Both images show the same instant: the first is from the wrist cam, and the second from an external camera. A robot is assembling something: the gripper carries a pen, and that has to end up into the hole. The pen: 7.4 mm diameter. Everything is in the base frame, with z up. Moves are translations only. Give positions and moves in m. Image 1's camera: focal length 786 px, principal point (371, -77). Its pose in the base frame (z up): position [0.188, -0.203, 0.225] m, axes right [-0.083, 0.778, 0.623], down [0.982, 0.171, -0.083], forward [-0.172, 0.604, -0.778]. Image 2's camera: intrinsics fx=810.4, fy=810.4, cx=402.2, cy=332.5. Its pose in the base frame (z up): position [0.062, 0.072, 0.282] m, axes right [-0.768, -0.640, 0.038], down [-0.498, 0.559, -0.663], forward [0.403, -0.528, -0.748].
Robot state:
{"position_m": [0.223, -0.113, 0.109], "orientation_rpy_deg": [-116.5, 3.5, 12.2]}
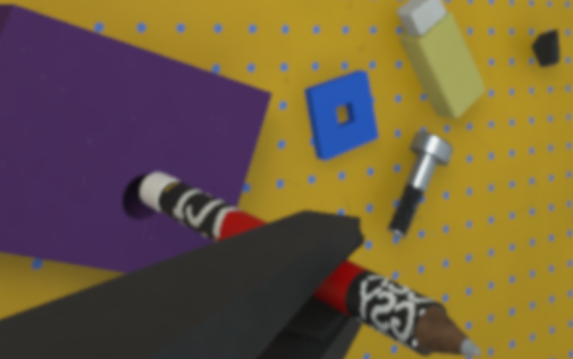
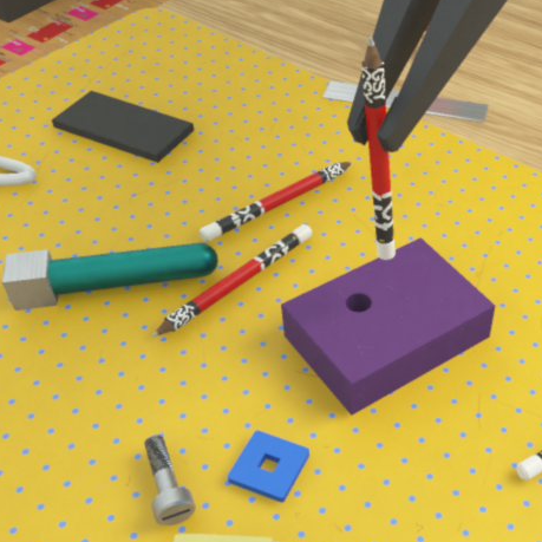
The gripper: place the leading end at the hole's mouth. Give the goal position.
[0.230, -0.103, 0.083]
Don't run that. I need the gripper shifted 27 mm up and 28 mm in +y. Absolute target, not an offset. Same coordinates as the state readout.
[0.223, -0.085, 0.136]
